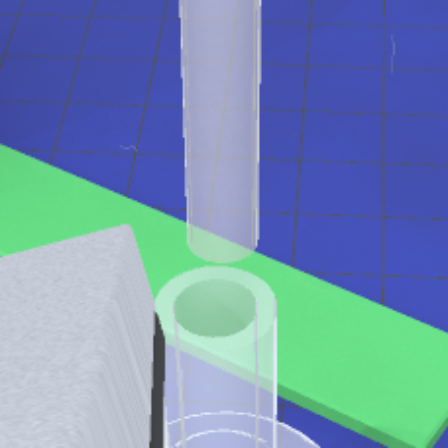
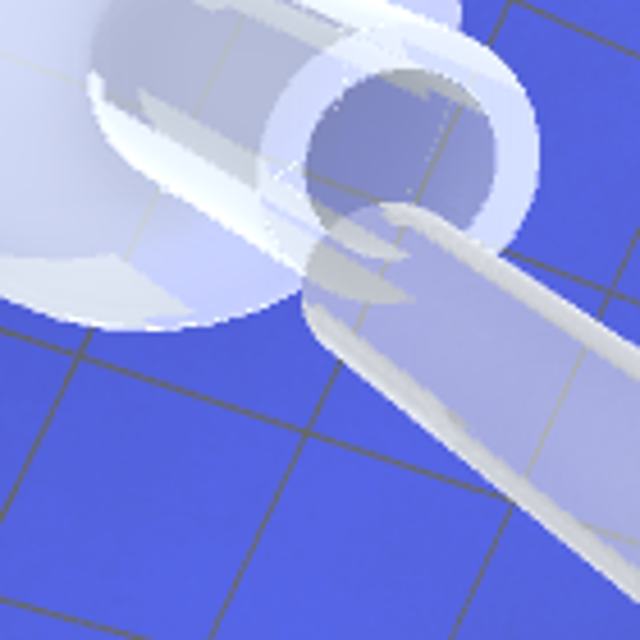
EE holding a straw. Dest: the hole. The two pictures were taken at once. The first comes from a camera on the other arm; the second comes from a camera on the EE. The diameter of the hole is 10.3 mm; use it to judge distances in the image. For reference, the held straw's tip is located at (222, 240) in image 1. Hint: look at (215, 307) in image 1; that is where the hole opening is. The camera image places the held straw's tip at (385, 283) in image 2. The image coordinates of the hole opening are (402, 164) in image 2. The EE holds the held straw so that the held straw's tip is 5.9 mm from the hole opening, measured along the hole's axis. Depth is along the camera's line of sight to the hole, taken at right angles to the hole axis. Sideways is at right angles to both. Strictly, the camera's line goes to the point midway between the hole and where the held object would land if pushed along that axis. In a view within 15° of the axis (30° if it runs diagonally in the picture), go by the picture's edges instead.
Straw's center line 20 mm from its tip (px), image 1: (221, 101)
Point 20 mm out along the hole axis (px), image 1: (210, 178)
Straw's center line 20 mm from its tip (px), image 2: (526, 387)
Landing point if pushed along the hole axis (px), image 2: (346, 259)
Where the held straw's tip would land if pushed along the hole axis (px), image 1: (223, 276)
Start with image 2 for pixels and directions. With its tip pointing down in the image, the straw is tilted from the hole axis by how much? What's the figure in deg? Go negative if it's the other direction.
-2.0
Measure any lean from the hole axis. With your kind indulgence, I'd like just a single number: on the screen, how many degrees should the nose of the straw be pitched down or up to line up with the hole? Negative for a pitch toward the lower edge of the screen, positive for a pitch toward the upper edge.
-2.0°
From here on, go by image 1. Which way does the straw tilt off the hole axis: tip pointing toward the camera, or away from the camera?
Toward
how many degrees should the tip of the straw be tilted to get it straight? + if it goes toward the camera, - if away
-1.8°
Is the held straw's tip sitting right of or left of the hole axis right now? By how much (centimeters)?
0.12 cm right
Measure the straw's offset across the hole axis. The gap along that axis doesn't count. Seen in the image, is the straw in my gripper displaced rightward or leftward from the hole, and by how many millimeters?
Rightward, 1.2 mm
